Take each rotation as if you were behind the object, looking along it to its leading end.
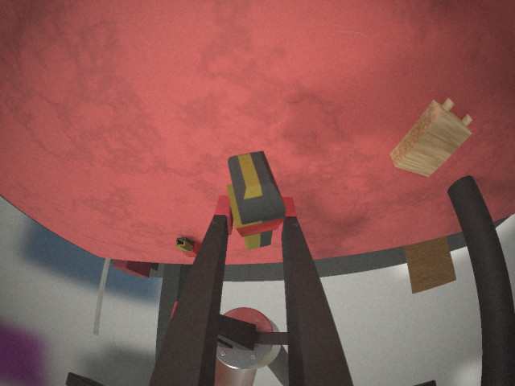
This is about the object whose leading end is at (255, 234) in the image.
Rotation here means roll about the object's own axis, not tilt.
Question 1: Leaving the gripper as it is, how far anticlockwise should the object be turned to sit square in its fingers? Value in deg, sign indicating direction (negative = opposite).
-15
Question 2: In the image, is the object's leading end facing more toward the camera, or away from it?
away
